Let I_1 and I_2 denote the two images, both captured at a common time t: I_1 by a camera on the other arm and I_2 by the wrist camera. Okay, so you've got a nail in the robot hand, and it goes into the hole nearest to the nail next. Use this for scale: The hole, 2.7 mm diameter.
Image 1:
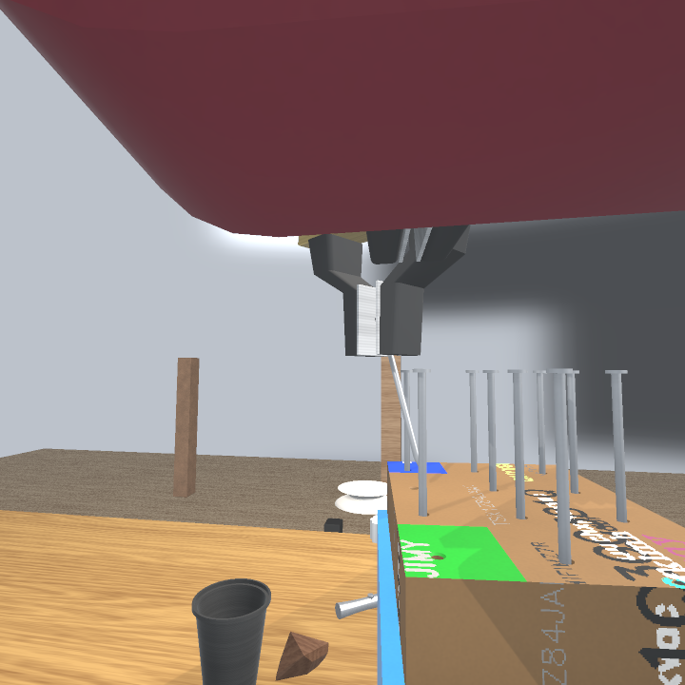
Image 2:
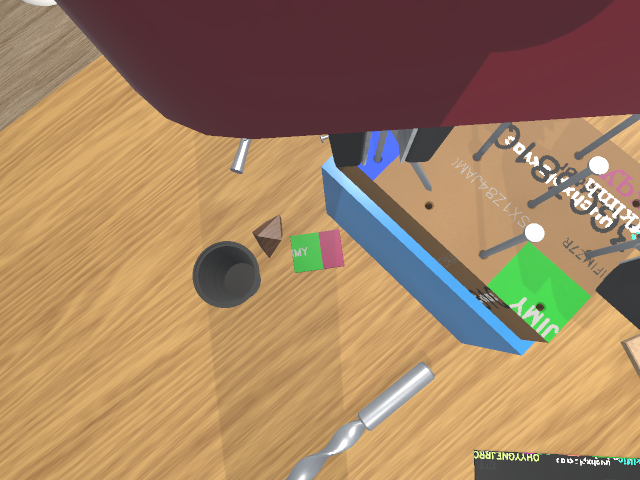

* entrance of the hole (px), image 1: (413, 487)
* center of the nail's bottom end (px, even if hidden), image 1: (419, 468)
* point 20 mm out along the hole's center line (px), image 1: (413, 429)
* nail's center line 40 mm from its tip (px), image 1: (393, 366)
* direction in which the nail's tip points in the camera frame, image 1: [0.18, 0.88, -0.44]
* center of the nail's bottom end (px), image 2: (430, 190)
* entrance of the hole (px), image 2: (428, 205)
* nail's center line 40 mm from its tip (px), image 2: (400, 139)
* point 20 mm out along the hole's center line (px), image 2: (441, 189)
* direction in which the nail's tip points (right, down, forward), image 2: [0.45, 0.26, 0.85]
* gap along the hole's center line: 6 mm
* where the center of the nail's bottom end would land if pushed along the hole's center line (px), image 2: (427, 195)
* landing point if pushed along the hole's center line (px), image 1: (419, 485)
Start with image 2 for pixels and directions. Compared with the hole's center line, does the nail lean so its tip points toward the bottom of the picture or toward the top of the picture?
down
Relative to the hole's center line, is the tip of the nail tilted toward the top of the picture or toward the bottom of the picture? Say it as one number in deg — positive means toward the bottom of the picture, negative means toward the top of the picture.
6
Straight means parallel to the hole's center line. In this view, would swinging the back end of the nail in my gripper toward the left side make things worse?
Yes
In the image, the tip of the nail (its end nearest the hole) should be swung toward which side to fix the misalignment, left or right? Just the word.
left
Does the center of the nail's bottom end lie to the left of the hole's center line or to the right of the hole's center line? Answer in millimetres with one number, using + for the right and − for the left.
0
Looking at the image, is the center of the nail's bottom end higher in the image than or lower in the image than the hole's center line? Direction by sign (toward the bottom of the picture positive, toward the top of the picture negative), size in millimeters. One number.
-4
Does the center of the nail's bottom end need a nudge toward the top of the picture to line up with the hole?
no
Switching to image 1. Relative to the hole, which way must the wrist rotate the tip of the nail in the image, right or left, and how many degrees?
Left, 14 degrees
